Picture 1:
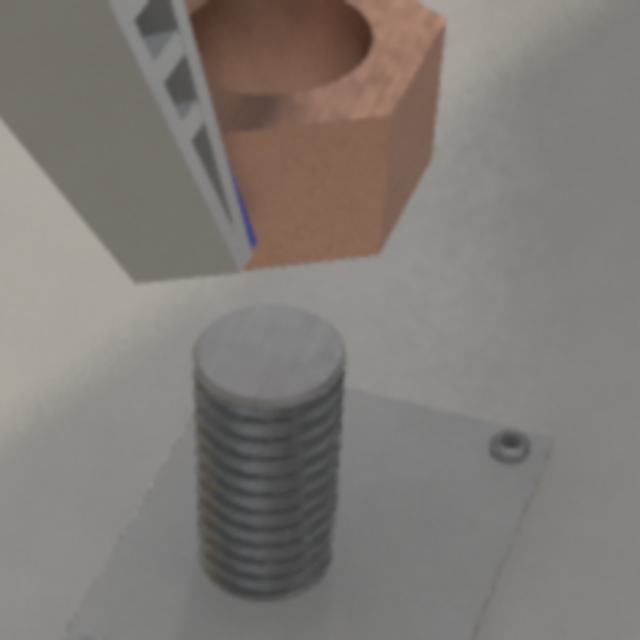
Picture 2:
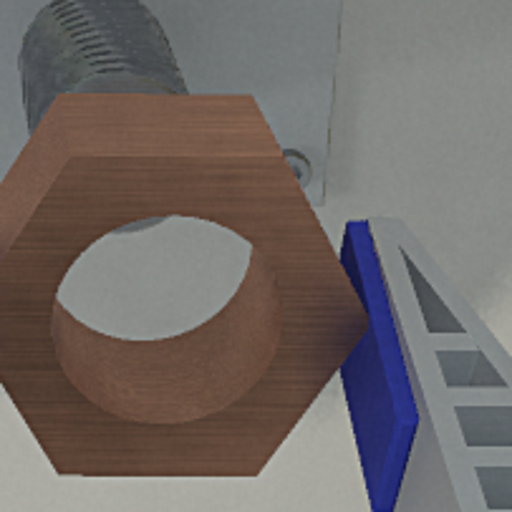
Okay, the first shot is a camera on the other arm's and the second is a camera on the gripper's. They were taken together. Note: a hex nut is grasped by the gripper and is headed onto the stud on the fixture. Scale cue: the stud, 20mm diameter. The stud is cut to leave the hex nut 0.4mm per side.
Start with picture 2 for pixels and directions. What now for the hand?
It's lined up and straight, so push it straight on.
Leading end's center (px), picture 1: [271, 179]
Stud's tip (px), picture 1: [269, 350]
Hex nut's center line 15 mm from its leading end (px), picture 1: [273, 56]
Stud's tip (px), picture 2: [120, 157]
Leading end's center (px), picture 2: [146, 246]
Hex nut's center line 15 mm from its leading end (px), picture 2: [164, 312]
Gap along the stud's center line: 25 mm
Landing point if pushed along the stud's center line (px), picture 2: [121, 157]
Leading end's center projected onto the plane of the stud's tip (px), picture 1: [268, 351]

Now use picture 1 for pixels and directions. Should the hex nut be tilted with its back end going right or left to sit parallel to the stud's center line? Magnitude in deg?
0 deg

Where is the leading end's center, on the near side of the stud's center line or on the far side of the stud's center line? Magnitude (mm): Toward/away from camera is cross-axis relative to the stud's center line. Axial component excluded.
0 mm

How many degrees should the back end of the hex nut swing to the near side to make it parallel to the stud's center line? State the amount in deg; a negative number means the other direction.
0
